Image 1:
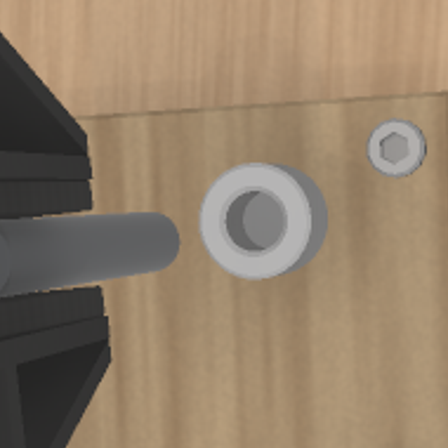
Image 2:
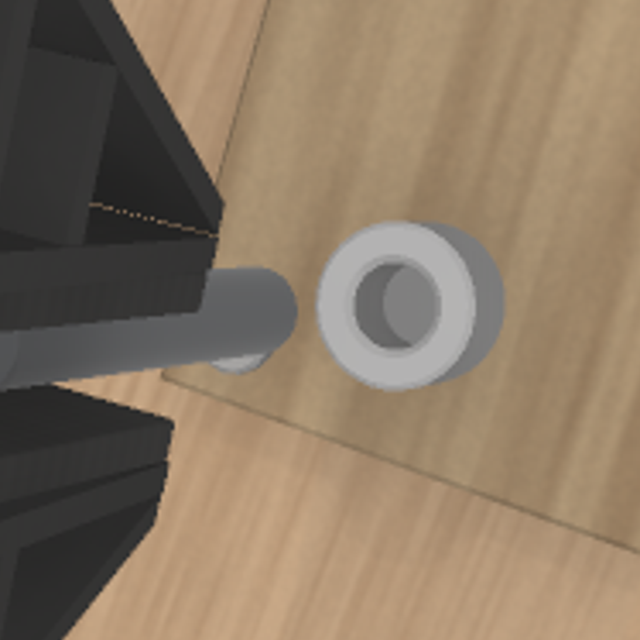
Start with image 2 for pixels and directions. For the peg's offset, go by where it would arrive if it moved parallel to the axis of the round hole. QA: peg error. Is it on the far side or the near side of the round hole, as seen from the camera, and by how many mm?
Near side, 1.3 mm
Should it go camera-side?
No.
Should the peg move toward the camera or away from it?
away
